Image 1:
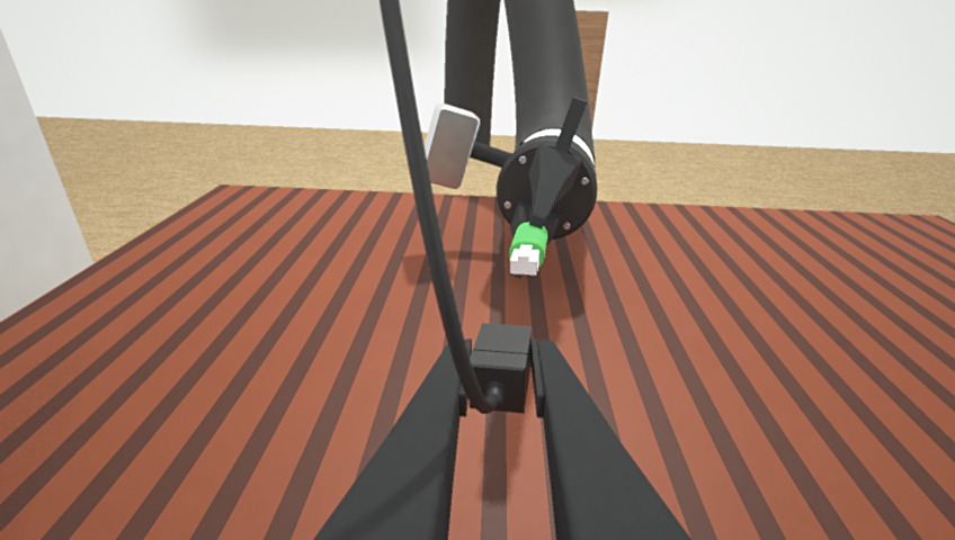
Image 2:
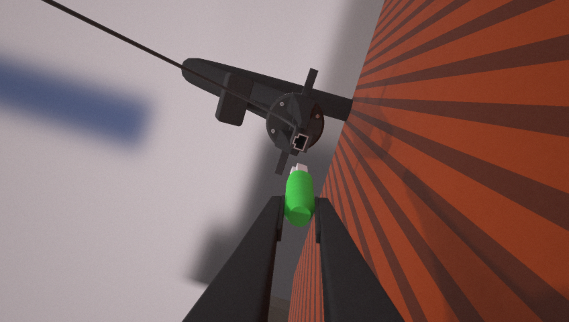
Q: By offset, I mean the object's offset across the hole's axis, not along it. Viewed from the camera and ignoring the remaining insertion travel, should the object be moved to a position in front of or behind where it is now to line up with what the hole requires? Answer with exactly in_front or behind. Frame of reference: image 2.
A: behind
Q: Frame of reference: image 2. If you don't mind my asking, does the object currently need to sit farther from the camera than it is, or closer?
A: farther
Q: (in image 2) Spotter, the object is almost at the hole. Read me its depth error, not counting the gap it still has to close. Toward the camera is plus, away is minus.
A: +0.9 mm
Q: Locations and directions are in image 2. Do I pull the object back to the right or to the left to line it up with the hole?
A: right
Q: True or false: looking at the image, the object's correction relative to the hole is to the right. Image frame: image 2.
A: True
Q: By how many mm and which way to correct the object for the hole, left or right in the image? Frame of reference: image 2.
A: 1.5 mm right
